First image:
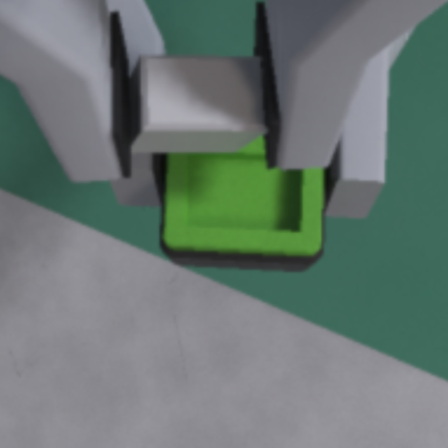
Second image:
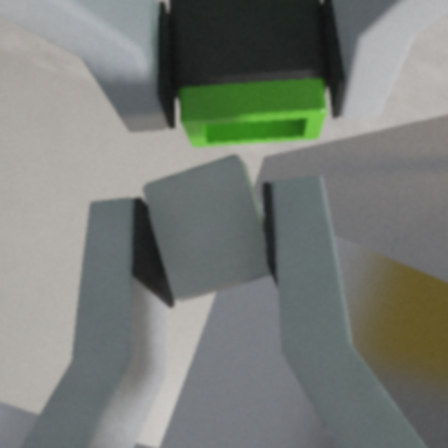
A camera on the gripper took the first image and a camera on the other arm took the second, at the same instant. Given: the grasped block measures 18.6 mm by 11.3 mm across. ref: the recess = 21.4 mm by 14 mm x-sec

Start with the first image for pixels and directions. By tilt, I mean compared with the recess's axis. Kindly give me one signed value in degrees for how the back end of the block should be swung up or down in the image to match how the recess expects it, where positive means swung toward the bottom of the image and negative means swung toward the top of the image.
-4°

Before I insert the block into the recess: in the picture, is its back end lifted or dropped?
Dropped
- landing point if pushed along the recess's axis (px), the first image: [183, 135]
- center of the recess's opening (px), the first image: [244, 190]
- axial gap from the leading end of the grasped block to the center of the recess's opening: 9.9 mm
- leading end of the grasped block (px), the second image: [194, 171]
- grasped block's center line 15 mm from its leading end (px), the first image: [196, 102]
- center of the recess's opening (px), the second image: [254, 131]
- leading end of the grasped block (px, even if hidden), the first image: [179, 121]

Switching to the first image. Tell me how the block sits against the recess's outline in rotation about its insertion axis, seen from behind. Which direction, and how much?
Counterclockwise, 5 degrees
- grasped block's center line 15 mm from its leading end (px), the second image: [217, 248]

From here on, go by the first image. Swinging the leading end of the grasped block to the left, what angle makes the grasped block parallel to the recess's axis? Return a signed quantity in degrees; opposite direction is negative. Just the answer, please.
-14

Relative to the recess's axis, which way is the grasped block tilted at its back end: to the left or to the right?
right
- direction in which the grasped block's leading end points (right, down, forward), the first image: [-0.09, 0.04, 1.00]

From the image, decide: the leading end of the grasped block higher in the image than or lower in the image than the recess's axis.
higher
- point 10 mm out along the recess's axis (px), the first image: [245, 180]
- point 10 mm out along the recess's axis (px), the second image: [257, 178]
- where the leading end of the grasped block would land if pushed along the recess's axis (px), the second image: [192, 121]
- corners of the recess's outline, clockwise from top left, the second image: [199, 125], [308, 117], [304, 136], [206, 143]

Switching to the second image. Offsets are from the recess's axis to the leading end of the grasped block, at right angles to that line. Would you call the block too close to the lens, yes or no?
Yes

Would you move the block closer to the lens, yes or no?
No

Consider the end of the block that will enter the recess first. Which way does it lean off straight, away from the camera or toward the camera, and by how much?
Toward the camera, 2°
